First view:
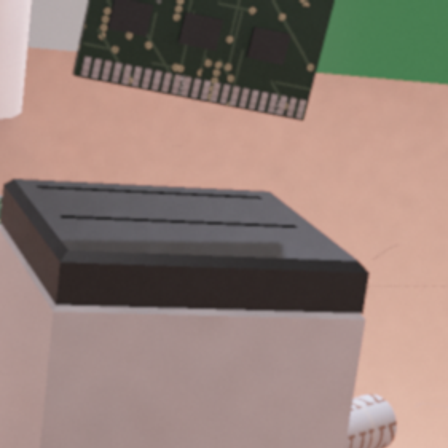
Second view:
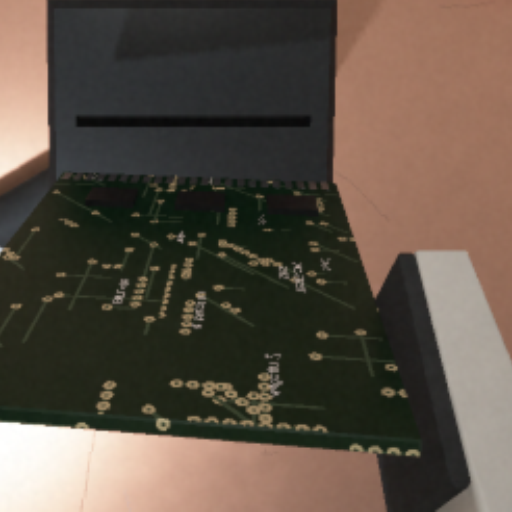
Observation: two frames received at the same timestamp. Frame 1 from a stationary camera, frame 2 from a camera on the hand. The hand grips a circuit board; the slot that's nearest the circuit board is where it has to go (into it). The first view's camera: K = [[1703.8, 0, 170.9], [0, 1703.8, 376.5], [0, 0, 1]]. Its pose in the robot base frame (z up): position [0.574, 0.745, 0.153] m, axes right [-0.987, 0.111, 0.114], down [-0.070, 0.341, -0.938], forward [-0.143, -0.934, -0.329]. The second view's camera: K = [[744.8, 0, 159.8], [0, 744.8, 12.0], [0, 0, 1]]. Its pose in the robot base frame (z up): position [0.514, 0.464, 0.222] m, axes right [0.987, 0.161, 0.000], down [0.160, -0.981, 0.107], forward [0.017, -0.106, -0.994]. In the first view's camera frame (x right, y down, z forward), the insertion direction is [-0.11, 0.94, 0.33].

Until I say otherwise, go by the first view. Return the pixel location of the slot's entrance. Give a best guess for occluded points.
(181, 221)
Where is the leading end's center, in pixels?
(190, 98)
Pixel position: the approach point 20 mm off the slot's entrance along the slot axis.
(193, 119)
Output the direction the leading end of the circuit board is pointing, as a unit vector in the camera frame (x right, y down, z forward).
[-0.23, 0.93, 0.29]
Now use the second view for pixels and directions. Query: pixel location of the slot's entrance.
(193, 120)
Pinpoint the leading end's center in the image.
(196, 181)
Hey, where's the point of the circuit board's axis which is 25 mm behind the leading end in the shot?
(183, 239)
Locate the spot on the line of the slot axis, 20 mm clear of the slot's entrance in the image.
(198, 149)
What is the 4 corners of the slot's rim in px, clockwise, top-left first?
(75, 115), (310, 115), (310, 126), (75, 126)
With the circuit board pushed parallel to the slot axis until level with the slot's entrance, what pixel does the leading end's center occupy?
(191, 143)
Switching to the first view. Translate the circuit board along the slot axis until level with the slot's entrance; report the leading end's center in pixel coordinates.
(176, 215)
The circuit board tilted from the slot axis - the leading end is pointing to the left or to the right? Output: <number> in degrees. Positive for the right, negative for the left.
-7
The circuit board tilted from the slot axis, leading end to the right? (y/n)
No
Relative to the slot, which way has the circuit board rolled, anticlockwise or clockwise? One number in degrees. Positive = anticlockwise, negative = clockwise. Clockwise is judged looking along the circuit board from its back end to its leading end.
0
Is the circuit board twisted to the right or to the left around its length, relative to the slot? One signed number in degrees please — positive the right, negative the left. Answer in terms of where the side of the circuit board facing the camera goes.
0
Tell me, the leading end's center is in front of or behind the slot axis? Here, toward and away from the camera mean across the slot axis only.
Behind
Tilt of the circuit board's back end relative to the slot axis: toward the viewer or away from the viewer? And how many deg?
2° away
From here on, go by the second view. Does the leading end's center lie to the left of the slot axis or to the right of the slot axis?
Left
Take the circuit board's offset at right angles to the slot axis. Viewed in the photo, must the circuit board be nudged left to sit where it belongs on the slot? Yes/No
No
